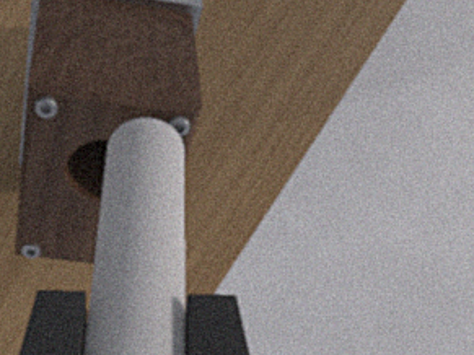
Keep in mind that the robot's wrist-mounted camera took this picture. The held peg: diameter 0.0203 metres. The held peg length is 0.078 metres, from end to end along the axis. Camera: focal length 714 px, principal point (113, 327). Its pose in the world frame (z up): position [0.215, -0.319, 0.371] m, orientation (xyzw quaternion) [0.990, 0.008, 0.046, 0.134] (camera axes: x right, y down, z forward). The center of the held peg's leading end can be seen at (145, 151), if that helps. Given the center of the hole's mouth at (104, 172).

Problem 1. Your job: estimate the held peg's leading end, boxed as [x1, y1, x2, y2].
[107, 118, 183, 182]

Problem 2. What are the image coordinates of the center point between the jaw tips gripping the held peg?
(135, 310)

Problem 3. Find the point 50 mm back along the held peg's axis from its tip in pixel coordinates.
(138, 286)

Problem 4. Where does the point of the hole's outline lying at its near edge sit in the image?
(103, 141)

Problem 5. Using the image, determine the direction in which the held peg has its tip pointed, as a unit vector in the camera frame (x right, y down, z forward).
[0.06, -0.75, 0.66]

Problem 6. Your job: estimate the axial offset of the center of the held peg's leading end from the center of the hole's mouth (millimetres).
11 mm

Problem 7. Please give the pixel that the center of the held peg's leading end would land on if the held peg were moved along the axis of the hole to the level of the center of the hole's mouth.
(144, 125)

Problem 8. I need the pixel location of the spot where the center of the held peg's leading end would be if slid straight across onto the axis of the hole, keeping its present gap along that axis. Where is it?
(103, 199)

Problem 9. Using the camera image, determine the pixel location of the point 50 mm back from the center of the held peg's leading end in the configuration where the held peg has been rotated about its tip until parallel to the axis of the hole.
(149, 295)

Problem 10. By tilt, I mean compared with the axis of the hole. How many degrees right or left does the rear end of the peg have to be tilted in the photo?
3° right.

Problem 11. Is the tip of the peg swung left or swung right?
It's swung right.

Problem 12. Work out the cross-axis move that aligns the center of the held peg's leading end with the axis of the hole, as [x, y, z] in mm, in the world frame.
[-10.0, -13.6, -10.9]

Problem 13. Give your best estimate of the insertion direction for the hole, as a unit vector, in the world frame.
[0.06, 0.60, -0.80]

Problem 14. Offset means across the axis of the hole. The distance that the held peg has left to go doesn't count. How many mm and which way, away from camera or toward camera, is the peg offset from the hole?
16 mm toward the camera.

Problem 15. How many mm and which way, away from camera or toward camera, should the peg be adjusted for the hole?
16 mm away from the camera.

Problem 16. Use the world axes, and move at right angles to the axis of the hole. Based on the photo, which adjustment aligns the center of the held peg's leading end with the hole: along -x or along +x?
-x

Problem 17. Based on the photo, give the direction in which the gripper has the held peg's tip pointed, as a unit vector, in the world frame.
[0.12, 0.55, -0.83]

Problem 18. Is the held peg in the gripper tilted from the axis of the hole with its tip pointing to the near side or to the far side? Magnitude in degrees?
far side, 3°

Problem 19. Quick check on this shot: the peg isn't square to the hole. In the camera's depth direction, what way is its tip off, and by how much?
Away from the camera, 3°
